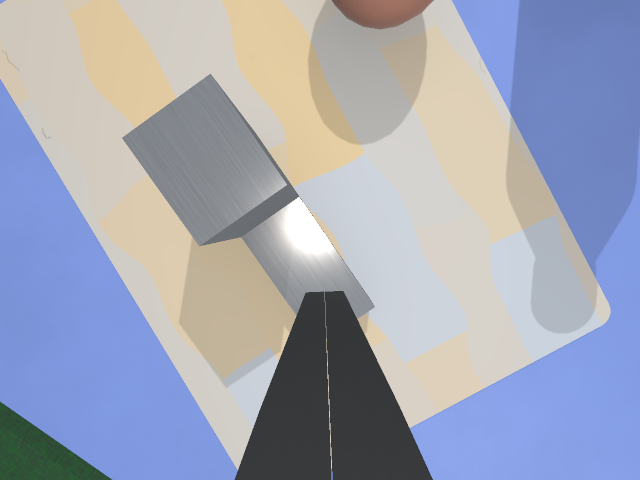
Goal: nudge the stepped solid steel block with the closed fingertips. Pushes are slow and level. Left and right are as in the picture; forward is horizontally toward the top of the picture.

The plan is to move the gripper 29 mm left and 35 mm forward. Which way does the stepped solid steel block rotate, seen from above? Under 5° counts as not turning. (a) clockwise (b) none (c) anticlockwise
b
